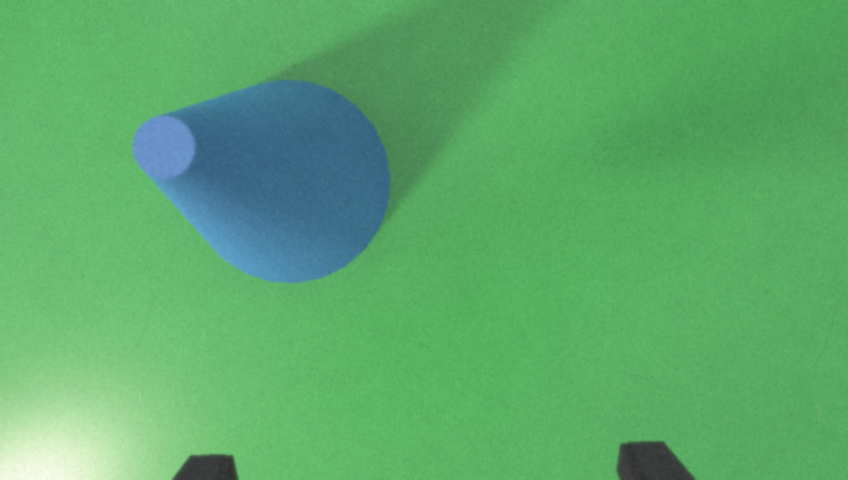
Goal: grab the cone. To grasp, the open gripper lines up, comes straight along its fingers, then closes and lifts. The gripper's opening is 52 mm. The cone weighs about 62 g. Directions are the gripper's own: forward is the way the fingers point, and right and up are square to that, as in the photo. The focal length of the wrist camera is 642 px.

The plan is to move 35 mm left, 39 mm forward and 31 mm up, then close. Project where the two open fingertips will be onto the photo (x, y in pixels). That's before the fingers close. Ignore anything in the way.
(58, 162) and (367, 154)

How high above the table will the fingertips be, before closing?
58 mm

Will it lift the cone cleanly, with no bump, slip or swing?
Yes

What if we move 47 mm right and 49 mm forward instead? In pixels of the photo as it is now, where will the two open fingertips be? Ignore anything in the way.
(526, 277) and (780, 270)

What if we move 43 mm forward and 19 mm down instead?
(300, 377) and (549, 370)

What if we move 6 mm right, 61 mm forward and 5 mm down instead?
(331, 276) and (562, 270)

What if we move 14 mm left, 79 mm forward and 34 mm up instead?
(238, 84) and (471, 78)
